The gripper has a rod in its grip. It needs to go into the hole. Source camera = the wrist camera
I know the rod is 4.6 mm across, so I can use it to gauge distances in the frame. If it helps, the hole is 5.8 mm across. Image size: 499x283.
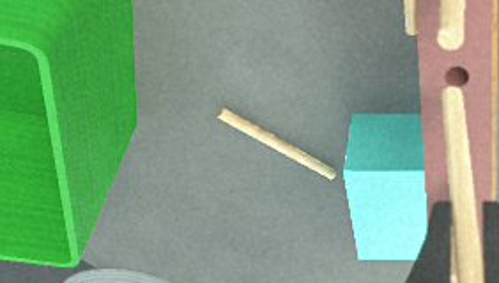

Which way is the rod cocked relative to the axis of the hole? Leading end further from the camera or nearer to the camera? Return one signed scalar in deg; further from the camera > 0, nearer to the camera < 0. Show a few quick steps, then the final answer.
If it were straight, the rod would be seen about 34° from end-on
It's seen about 41° from end-on
Its back end leans 41 - 34 = 7° further from the camera, so its leading end points nearer to the camera
=> -7
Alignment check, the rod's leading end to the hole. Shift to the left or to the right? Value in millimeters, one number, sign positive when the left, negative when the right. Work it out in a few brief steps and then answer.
Leading end at [451, 94], hole at [457, 76]
Gap along the axis ≈ 11.8 mm
Pushed straight in, it lands at [453, 66]
Its miss has a component of 4.5 px to the left
Scale that way ≈ 4.26 px/mm
Offset = 4.5 / 4.26 = 1.1 mm
=> -1.1
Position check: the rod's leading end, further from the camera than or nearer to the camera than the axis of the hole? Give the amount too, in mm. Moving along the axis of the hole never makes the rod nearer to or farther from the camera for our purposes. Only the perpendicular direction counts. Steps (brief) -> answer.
Leading end at [451, 94], hole at [457, 76]
Gap along the axis ≈ 11.8 mm
Pushed straight in, it lands at [453, 66]
Its miss has a component of 10.4 px nearer to the camera
Scale that way ≈ 3.62 px/mm
Offset = 10.4 / 3.62 = 2.9 mm
=> nearer, 2.9 mm
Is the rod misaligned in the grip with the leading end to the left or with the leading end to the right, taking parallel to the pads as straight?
left
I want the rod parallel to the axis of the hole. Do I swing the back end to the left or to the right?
left
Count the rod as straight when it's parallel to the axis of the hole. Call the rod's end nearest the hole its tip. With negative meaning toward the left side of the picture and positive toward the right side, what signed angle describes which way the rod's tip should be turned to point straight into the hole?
+5°
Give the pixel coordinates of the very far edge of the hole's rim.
[456, 87]
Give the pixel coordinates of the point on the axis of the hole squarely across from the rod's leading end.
[456, 105]
